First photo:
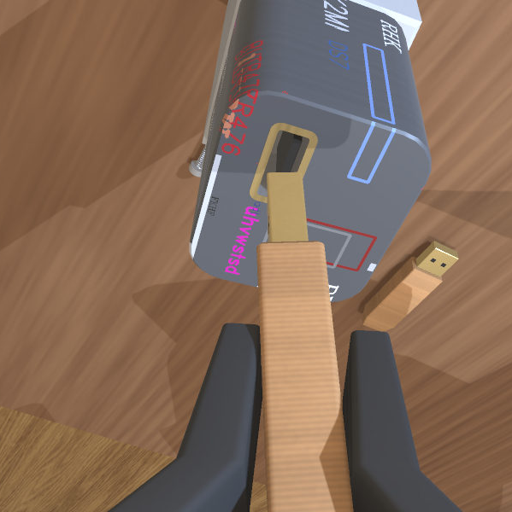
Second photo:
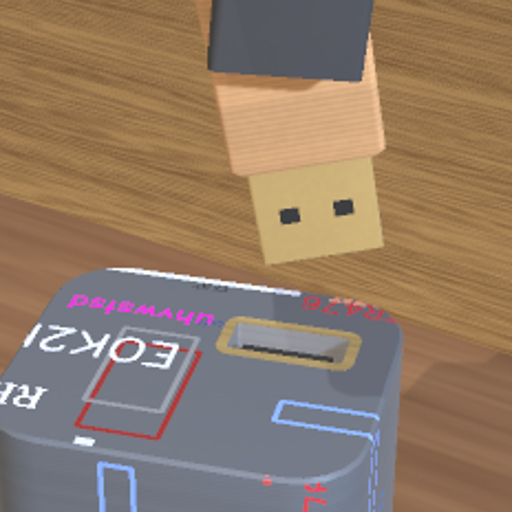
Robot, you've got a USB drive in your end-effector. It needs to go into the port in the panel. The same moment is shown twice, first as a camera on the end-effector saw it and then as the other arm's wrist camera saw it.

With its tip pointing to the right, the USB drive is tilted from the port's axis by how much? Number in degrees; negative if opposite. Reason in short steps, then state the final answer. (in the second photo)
Tip at (322, 244)
10 mm back along its center line: (308, 162)
If it were straight, that would be at (325, 157)
The difference has a component of 16.5 px to the left
At about 10.33 px/mm, that's 16.5 / 10.33 = 1.6 mm
Its rear end leans asin(1.6 / 10) = 9° that way, so its tip points to the right
Answer: 9
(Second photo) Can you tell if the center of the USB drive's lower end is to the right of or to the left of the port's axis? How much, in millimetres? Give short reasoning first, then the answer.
Tip at (322, 244), port at (288, 343)
Gap along the axis ≈ 12.2 mm
Pushed straight in, it lands at (319, 345)
Its miss has a component of 30.8 px to the right
Scale that way ≈ 9.61 px/mm
Offset = 30.8 / 9.61 = 3.2 mm
Answer: 3.2 mm right
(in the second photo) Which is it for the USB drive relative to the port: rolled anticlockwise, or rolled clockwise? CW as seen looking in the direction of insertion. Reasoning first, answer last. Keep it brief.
Across its tip, its midline runs from (263, 254) to (382, 235)
Matched to the port, that would run from (265, 243) to (381, 246)
So it's rolled about 16° anticlockwise
Answer: Anticlockwise
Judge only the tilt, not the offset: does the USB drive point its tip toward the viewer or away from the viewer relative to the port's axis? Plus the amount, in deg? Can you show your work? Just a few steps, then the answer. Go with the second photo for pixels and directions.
If it were straight, the USB drive would be seen about 59° from end-on
It's seen about 54° from end-on
Its rear end leans 59 - 54 = 5° toward the viewer, so its tip points away from the viewer
Answer: 5° away
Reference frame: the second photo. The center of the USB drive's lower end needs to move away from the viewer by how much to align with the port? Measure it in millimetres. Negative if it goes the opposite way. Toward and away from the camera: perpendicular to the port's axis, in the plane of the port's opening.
0.2
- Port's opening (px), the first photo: (282, 167)
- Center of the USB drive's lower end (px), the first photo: (283, 202)
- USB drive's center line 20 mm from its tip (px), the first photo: (293, 330)
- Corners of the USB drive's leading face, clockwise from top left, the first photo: (266, 171), (302, 170), (298, 230), (267, 231)
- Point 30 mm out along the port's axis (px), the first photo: (276, 317)
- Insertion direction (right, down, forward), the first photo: [-0.02, -0.77, 0.64]
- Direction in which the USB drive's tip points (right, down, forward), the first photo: [-0.09, -0.86, 0.50]
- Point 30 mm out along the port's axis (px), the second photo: (293, 83)
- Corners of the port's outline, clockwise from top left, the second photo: (237, 322), (351, 339), (341, 364), (225, 347)
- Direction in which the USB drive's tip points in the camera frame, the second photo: [0.15, 0.78, 0.60]
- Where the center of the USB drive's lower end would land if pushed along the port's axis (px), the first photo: (285, 149)
